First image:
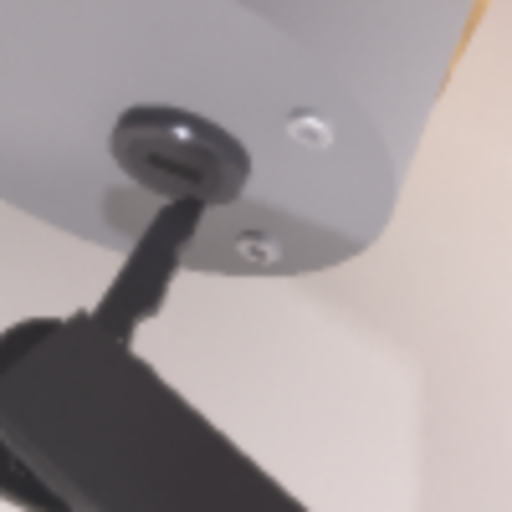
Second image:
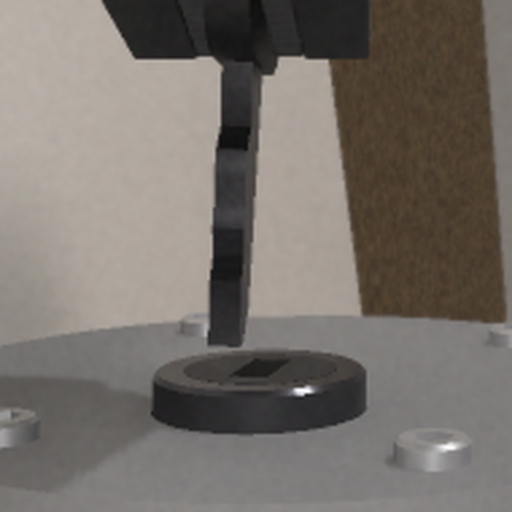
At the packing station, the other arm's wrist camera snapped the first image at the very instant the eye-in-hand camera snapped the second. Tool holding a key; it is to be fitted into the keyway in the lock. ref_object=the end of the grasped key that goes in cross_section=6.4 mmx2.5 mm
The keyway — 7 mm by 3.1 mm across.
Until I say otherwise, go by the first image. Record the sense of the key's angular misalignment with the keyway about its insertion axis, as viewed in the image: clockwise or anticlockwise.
anticlockwise

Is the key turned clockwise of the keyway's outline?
No.

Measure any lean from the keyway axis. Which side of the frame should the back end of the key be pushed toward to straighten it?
Right

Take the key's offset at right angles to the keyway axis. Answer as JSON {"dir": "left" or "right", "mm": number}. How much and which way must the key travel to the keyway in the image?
{"dir": "left", "mm": 4.2}

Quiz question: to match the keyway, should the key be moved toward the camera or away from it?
Toward it

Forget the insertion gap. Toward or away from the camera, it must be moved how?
Toward the camera

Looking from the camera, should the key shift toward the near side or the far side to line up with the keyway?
Near side
